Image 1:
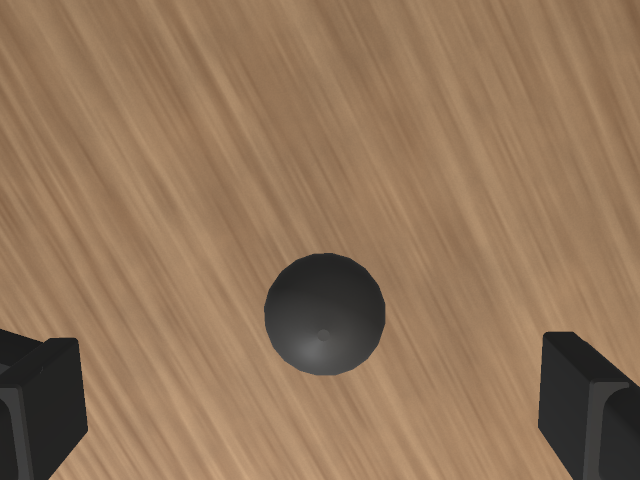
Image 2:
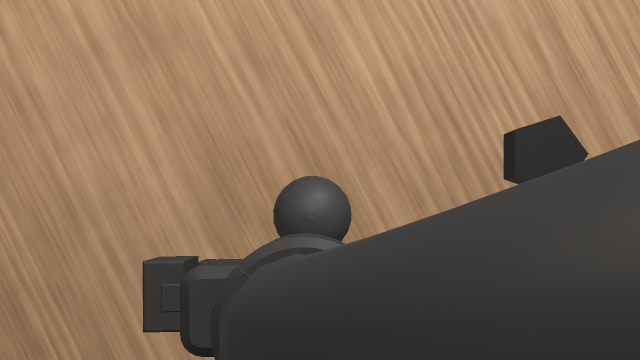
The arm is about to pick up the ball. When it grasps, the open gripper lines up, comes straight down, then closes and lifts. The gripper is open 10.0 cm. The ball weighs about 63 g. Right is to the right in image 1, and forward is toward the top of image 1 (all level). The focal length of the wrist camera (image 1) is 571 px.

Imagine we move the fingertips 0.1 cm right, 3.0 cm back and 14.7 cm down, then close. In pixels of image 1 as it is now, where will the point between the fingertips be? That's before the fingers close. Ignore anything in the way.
(325, 306)

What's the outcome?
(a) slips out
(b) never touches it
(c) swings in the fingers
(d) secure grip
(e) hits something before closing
d

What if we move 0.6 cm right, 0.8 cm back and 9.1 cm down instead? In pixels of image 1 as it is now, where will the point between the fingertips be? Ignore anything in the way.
(337, 297)

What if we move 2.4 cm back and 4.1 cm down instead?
(315, 398)

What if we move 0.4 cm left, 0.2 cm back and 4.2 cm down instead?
(301, 327)

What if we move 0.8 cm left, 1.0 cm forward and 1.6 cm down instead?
(280, 316)
